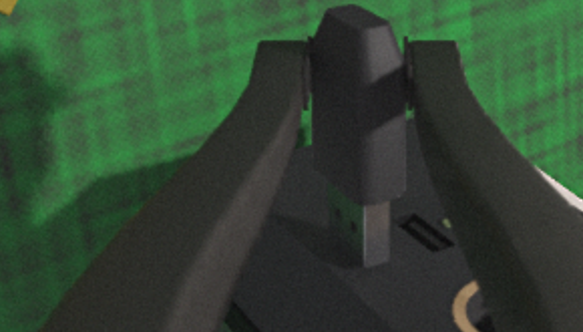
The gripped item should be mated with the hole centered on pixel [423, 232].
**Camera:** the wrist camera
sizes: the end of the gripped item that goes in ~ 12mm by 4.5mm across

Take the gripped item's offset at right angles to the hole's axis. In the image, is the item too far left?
Yes
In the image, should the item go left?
No
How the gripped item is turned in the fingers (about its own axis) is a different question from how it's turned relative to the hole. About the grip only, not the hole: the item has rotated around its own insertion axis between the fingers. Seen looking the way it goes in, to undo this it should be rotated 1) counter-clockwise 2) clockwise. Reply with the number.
2
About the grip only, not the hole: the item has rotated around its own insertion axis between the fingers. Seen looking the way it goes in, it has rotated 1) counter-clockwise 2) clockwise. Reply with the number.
1
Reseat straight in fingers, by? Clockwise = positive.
+31°
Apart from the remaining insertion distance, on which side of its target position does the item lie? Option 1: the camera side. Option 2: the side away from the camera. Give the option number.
1
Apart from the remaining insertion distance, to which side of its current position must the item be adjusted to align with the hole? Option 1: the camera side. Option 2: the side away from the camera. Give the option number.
2
